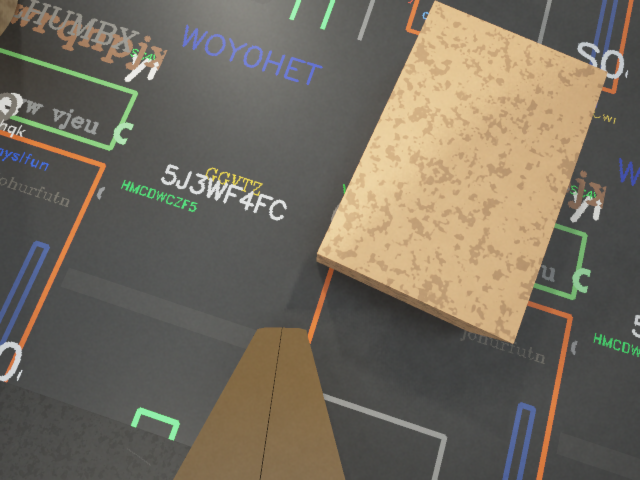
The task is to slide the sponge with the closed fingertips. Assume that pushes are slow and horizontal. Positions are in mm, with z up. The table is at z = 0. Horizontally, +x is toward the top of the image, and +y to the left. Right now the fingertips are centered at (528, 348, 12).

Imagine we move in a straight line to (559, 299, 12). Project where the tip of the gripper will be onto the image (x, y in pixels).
(420, 245)

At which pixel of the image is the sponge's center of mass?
(452, 172)

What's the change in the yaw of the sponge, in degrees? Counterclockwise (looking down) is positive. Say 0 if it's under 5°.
11

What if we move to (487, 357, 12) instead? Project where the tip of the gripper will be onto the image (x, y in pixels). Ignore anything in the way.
(250, 466)

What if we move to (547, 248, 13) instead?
(564, 280)

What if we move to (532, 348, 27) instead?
(278, 328)

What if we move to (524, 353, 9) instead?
(267, 346)
